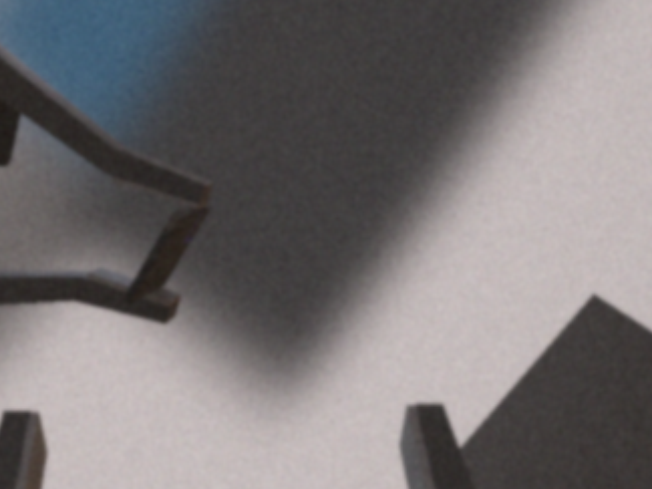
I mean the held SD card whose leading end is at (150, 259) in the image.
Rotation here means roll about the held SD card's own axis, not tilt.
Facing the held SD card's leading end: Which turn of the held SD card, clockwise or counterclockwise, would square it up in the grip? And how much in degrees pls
counterclockwise, 15.0°
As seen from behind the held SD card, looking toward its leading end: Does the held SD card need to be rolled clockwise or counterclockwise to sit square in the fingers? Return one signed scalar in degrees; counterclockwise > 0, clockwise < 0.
-15.0
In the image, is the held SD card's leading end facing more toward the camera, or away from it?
toward
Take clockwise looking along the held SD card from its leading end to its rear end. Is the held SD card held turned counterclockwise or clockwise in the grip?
clockwise
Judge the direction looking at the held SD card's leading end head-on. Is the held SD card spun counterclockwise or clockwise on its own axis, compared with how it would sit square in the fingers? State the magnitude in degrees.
clockwise, 15.0°
